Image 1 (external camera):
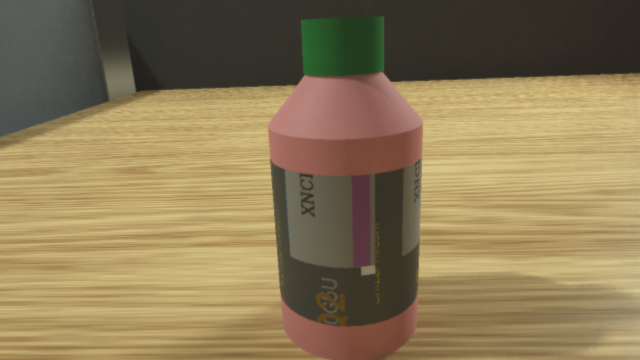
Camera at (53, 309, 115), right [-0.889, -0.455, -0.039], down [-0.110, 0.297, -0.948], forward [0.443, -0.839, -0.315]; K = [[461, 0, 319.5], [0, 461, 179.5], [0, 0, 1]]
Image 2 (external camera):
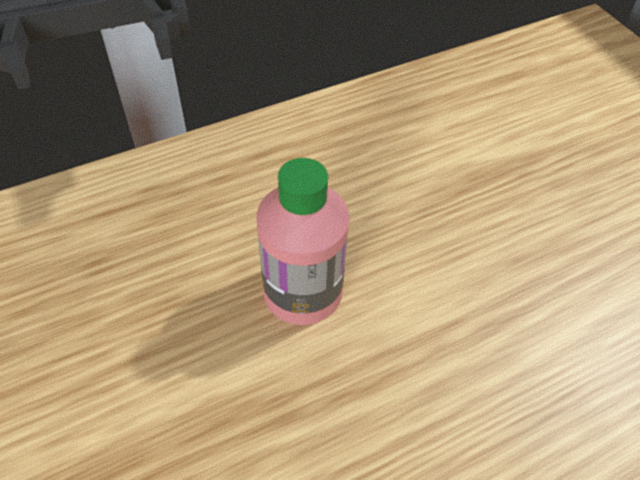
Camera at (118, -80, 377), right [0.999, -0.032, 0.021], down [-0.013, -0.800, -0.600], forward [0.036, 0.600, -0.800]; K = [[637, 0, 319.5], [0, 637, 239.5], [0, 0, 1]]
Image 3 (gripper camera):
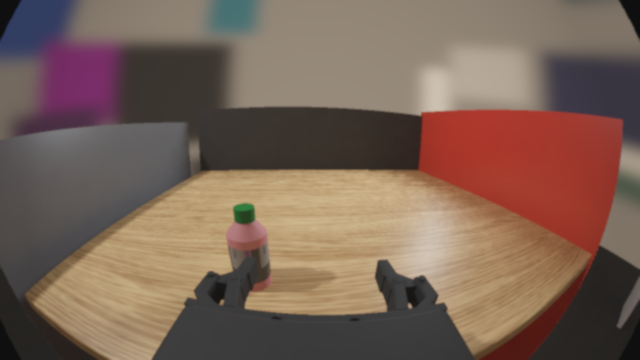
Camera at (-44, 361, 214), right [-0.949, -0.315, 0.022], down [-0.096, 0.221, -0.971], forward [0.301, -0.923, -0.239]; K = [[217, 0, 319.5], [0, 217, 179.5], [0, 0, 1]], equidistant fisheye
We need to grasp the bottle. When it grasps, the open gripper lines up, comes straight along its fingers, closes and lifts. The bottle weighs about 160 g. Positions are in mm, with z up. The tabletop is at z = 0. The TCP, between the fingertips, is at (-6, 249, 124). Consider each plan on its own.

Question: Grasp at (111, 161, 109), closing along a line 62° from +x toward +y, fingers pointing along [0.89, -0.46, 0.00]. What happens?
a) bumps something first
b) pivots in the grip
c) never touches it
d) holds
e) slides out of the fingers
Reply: e

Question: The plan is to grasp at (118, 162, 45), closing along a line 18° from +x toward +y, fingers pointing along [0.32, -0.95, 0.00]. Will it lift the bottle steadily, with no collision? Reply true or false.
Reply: true

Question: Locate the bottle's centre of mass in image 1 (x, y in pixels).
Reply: (346, 206)
